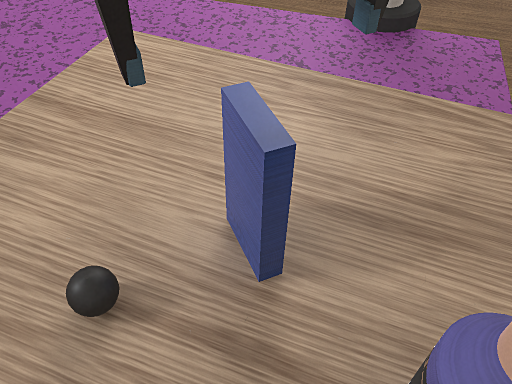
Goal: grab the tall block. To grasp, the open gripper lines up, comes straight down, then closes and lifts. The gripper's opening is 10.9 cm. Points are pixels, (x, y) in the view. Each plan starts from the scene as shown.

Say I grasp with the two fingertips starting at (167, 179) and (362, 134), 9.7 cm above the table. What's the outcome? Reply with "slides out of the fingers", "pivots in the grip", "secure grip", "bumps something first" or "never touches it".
secure grip

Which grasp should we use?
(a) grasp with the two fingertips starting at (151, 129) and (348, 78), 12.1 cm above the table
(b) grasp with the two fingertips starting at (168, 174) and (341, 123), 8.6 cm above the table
(b)

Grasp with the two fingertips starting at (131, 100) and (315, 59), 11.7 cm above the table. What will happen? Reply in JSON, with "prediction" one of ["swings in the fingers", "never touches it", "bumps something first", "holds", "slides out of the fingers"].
{"prediction": "never touches it"}

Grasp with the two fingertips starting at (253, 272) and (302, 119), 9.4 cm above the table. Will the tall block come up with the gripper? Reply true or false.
false

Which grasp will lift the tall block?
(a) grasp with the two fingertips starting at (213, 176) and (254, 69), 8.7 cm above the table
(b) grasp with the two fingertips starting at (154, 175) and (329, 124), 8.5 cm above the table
(b)

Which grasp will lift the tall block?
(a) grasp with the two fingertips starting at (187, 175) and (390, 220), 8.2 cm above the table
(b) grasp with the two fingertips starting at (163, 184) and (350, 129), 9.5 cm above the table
(b)

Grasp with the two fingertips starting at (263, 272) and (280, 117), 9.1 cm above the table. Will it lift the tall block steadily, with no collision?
No
